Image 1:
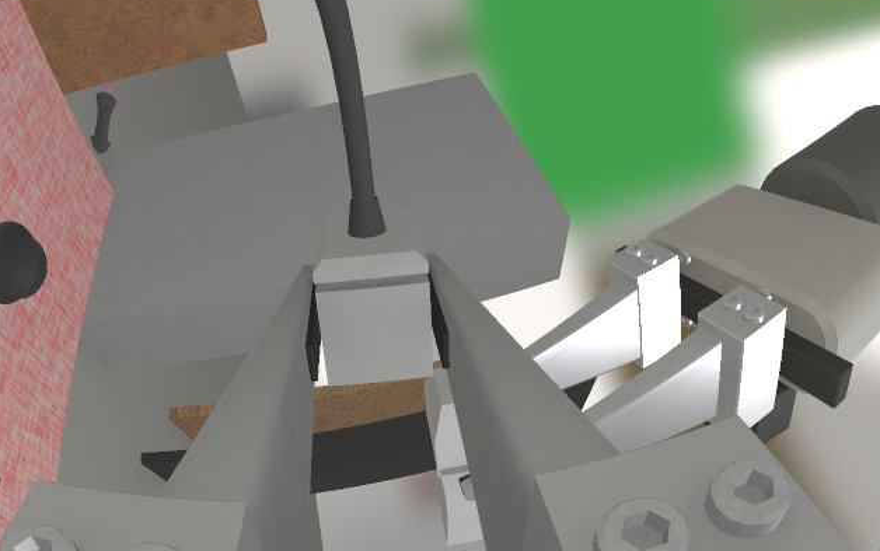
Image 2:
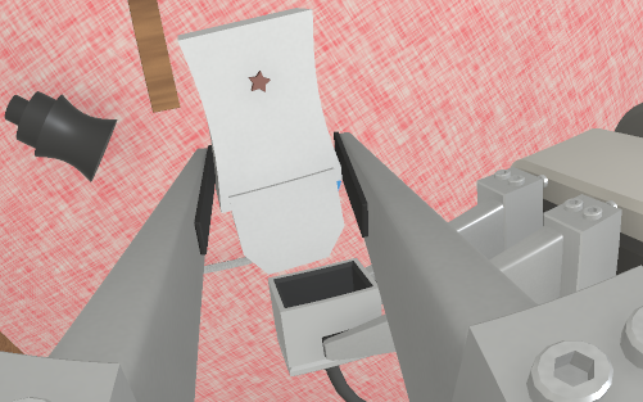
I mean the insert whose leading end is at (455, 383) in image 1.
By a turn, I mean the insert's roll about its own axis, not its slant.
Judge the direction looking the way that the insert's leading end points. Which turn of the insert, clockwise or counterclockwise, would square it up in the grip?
clockwise

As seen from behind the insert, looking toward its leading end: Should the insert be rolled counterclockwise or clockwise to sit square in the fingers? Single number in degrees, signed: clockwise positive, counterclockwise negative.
10

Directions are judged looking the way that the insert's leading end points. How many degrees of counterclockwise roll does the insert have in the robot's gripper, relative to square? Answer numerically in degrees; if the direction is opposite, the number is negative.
10
